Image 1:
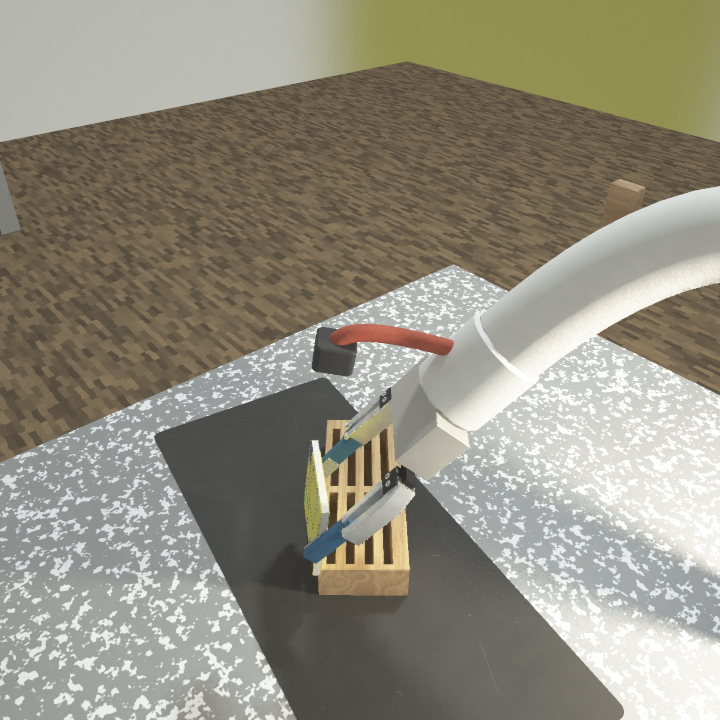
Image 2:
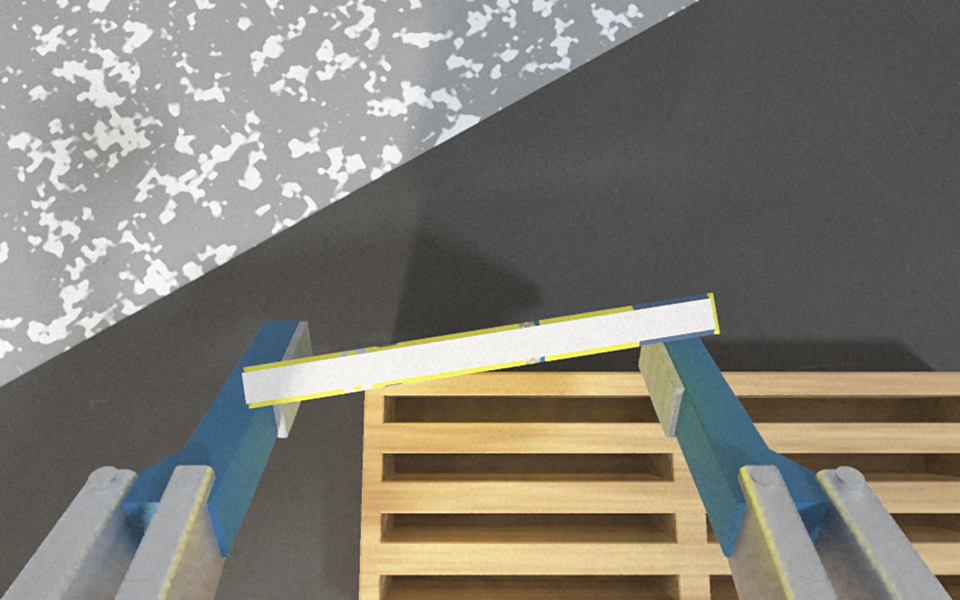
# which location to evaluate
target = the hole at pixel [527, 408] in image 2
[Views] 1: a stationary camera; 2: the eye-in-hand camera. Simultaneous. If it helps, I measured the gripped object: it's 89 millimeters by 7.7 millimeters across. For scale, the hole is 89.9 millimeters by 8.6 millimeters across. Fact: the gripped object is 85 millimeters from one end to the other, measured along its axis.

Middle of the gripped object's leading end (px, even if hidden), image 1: (311, 536)
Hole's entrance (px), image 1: (332, 525)
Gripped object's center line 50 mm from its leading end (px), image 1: (316, 500)
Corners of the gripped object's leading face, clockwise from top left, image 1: (304, 501), (310, 501), (319, 574), (313, 575)
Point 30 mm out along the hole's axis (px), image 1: (331, 504)
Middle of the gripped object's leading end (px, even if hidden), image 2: (481, 346)
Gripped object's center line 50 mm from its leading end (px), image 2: (481, 348)
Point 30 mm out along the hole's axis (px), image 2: (535, 407)
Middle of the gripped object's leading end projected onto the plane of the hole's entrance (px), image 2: (481, 347)
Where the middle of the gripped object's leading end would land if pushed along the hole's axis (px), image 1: (311, 537)
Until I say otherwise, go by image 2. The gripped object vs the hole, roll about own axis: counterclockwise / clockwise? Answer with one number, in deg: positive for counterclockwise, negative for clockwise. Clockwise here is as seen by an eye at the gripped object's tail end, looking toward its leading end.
+9
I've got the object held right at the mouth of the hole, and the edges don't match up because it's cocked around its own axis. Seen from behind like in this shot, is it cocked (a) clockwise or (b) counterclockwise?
b
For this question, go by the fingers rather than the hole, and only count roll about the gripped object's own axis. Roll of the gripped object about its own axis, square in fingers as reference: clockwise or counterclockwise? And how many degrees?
Counterclockwise, 9°
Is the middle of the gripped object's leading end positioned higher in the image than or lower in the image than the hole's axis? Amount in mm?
Higher, 19.4 mm
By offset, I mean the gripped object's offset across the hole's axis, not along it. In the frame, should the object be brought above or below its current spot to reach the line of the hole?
Below
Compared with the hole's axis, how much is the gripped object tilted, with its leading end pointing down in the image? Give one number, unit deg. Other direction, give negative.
-7
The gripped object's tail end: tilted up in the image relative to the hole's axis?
No
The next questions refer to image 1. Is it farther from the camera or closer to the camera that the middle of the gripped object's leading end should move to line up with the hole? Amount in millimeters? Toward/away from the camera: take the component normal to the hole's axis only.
Farther, 13.0 mm
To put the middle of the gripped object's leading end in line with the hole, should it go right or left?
Right
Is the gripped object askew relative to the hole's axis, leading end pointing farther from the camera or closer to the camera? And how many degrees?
Farther, 1°
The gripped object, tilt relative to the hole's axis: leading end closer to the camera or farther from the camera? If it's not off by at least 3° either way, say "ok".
ok
